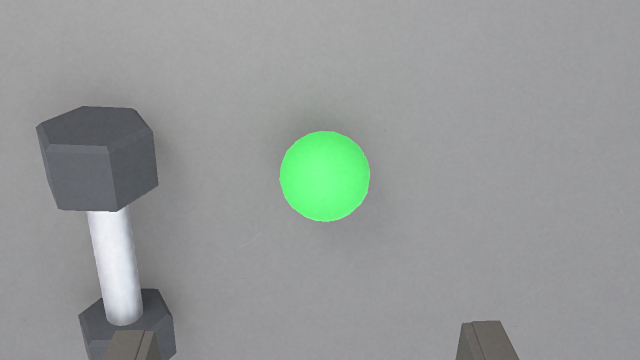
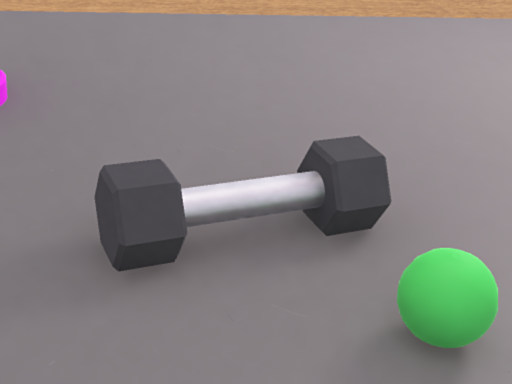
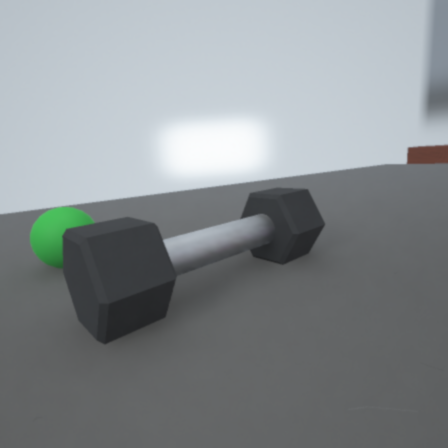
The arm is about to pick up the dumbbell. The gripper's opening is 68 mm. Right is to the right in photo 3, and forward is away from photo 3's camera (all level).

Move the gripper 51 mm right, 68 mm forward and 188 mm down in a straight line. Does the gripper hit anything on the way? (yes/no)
no
